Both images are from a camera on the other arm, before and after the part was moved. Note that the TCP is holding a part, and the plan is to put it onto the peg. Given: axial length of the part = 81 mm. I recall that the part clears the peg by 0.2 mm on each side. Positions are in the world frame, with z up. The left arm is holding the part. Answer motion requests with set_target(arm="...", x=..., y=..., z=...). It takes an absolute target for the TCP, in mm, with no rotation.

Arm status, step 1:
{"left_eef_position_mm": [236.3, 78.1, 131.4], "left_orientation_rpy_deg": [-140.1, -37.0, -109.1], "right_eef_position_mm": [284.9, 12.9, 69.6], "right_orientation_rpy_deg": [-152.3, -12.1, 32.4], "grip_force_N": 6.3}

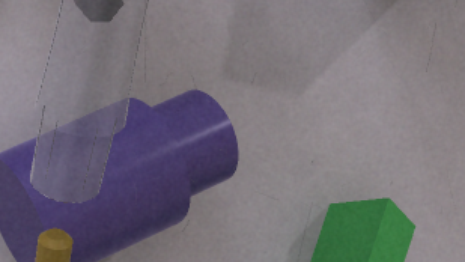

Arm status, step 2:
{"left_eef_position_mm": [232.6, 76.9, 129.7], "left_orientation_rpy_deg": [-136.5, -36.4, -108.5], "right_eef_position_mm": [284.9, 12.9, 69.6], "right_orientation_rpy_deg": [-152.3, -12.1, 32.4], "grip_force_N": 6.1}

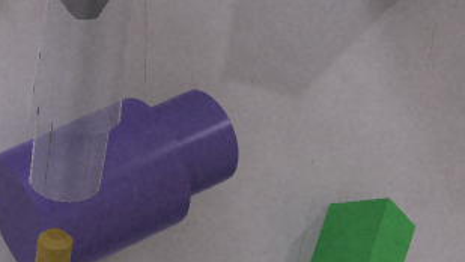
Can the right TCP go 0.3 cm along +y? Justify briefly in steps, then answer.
Now at [284.9, 12.9, 69.6]
Move by [0.0, 3.0, 0.0]
x: 284.9 + 0.0 = 284.9
y: 12.9 + 3.0 = 15.9
z: 69.6 + 0.0 = 69.6
Final answer: set_target(arm="right", x=284.9, y=15.9, z=69.6)

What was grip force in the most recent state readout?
6.1 N

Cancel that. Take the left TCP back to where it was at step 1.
set_target(arm="left", x=236.3, y=78.1, z=131.4)
